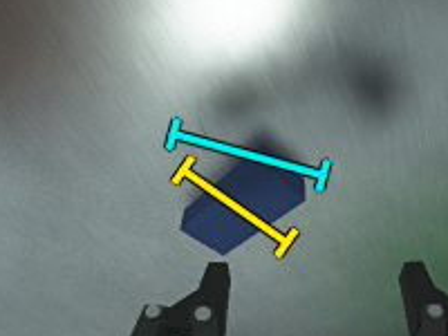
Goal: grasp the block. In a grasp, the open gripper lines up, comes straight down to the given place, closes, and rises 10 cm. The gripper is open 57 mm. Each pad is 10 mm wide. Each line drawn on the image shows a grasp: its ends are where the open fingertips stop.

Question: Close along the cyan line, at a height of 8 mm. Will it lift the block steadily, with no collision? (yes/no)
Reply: no
